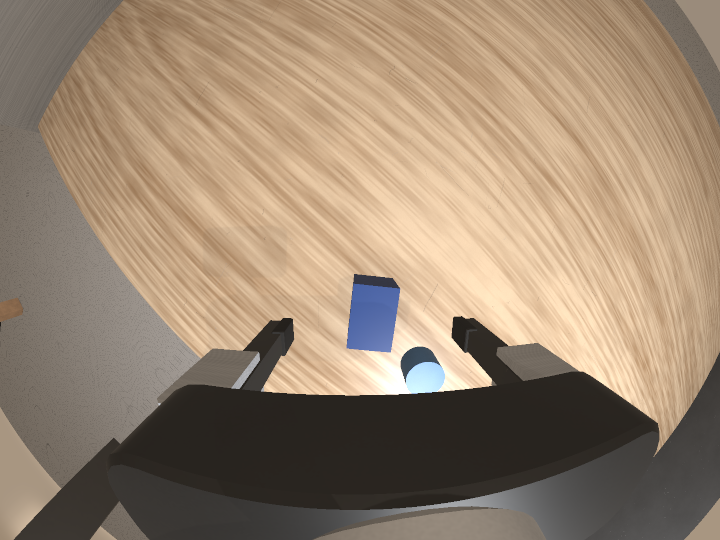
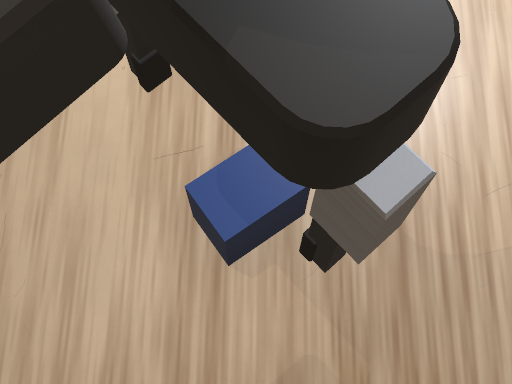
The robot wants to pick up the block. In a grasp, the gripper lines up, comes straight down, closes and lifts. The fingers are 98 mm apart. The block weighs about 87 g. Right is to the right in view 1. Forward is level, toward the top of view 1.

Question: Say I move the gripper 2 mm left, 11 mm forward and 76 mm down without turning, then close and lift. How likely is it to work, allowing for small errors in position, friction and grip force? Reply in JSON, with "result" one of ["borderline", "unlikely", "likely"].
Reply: {"result": "likely"}

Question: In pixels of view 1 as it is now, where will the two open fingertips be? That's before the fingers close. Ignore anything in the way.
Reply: (309, 286) and (423, 286)

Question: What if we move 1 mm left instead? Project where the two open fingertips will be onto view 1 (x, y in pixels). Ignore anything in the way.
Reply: (292, 329) and (450, 327)

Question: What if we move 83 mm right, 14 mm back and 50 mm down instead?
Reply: (412, 324) and (519, 318)

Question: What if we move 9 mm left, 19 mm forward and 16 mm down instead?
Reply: (284, 293) and (434, 292)

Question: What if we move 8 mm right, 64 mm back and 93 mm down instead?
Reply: (325, 358) and (424, 356)

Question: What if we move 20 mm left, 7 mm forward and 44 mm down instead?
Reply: (280, 300) and (410, 299)

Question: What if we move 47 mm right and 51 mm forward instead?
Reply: (371, 244) and (522, 247)

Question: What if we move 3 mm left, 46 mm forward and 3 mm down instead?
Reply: (285, 253) and (449, 252)

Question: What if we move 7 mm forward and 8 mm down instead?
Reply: (295, 314) and (449, 313)
